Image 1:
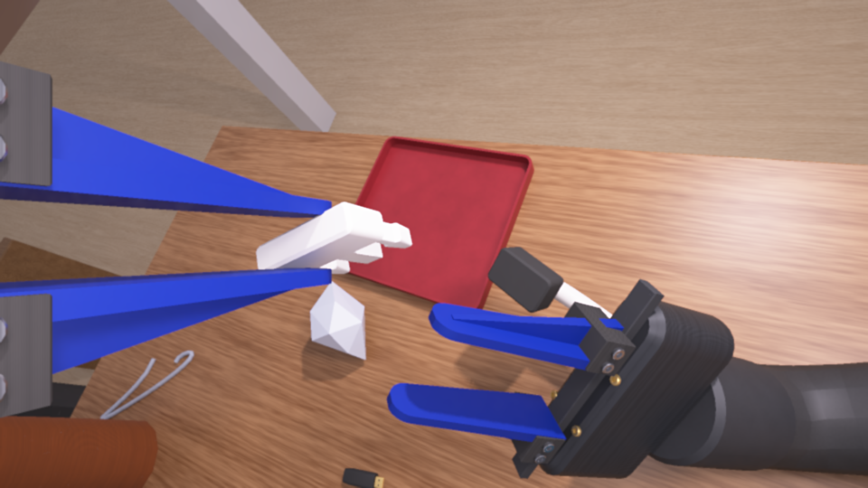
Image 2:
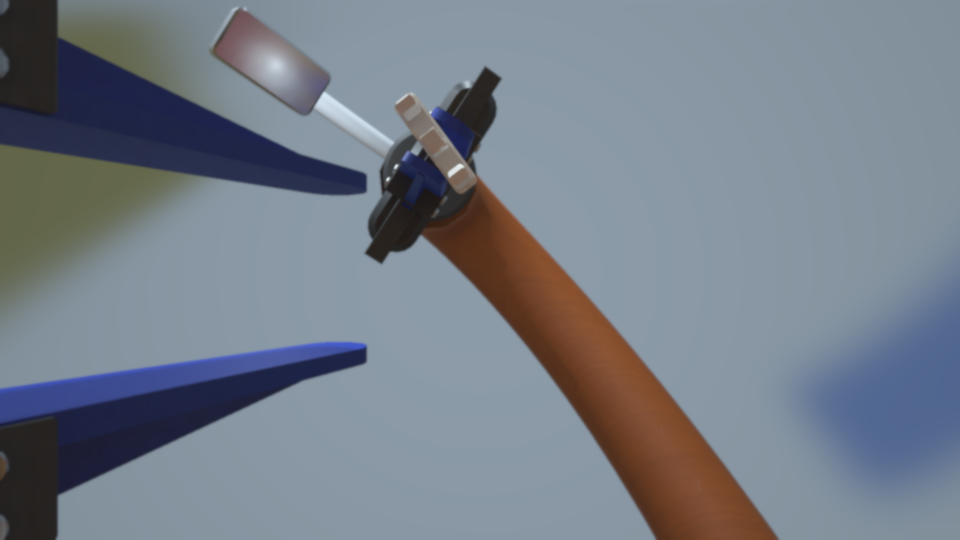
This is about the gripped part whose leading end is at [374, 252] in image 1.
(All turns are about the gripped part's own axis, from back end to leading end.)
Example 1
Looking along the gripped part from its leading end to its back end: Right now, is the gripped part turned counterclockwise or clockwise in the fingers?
Clockwise

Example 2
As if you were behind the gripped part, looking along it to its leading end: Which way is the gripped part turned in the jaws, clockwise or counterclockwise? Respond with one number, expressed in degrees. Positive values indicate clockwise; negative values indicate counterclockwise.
-20
